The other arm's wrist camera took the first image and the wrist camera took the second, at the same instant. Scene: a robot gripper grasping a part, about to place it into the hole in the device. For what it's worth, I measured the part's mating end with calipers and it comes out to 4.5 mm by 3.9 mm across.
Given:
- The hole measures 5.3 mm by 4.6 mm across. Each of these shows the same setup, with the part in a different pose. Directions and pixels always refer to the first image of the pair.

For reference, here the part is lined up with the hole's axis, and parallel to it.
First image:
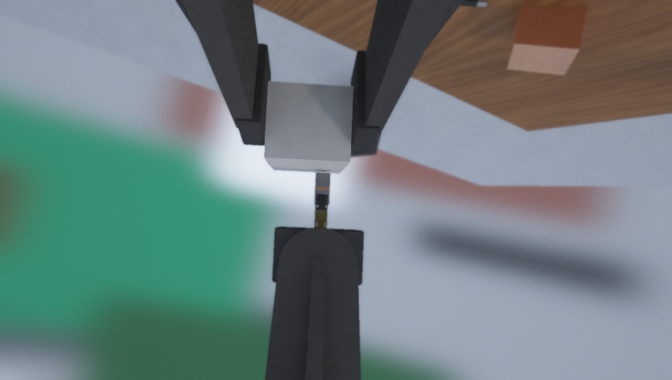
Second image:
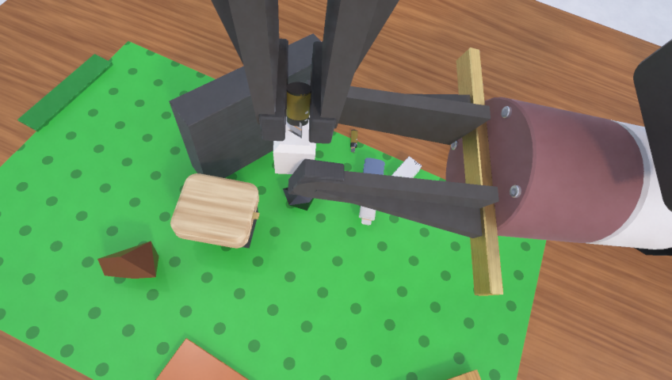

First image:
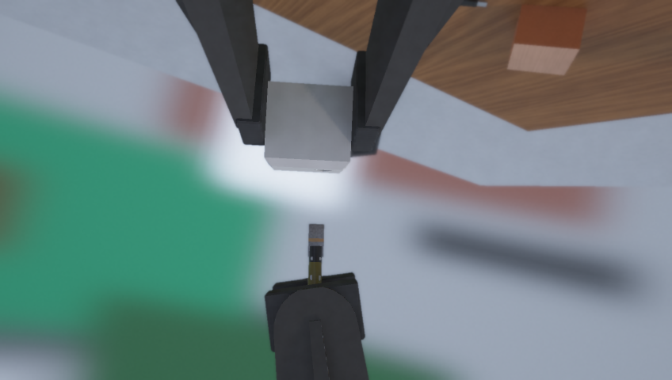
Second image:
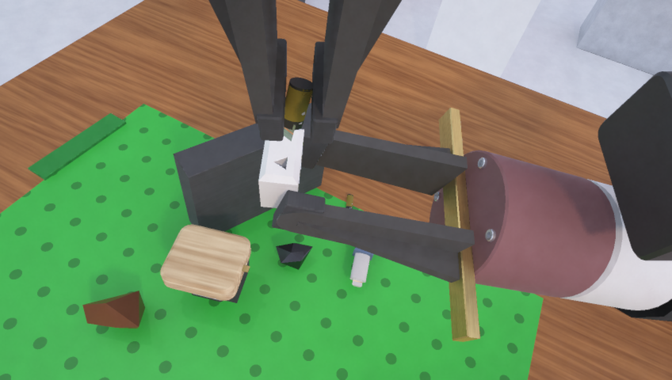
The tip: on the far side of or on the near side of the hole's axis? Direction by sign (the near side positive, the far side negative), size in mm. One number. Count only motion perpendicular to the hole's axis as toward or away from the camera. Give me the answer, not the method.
1.7

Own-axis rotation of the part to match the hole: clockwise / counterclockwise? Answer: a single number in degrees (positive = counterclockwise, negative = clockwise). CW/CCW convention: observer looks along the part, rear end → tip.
2

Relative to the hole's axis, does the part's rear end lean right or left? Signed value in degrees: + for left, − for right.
-1

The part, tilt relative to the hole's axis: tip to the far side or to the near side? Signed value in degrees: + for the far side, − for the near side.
7
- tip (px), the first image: (316, 224)

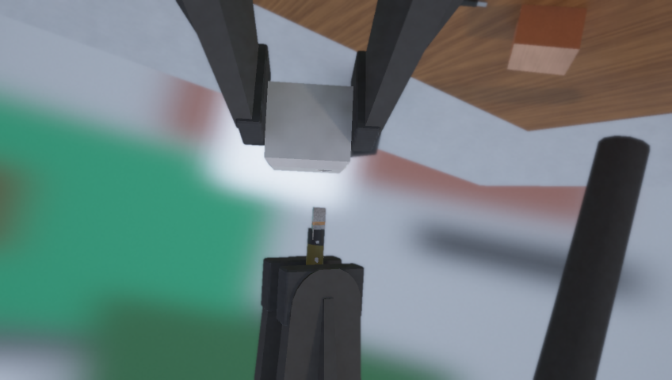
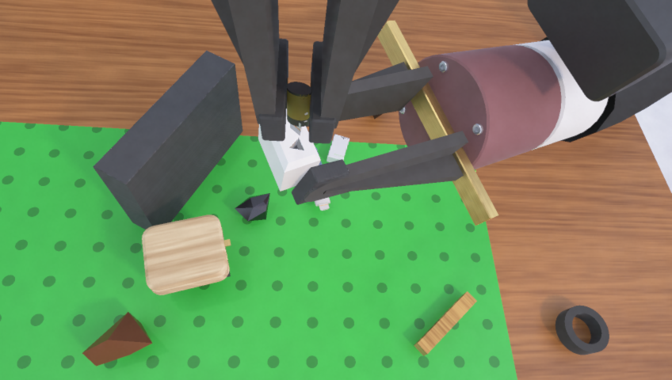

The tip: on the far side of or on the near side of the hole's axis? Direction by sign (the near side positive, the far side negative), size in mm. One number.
-0.7

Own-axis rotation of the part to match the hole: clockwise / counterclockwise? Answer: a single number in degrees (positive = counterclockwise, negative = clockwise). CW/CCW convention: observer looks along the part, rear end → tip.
34

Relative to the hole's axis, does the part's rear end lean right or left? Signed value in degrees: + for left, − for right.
1

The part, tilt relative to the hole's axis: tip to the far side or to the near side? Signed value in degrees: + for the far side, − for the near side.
-5
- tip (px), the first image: (317, 207)
